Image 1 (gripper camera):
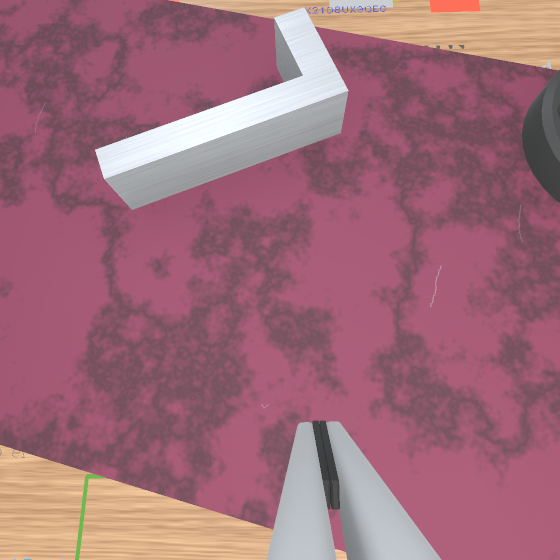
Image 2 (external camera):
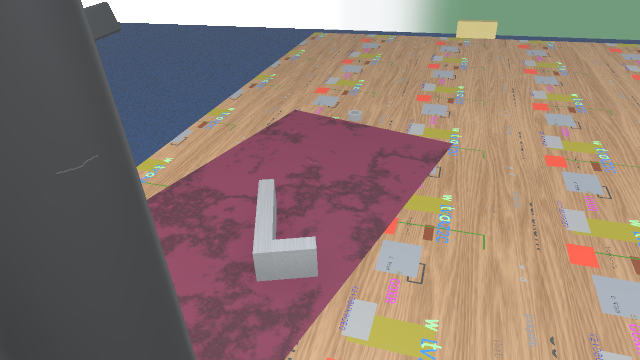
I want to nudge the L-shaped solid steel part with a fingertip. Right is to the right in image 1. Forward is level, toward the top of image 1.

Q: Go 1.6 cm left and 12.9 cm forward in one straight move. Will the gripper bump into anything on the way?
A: No
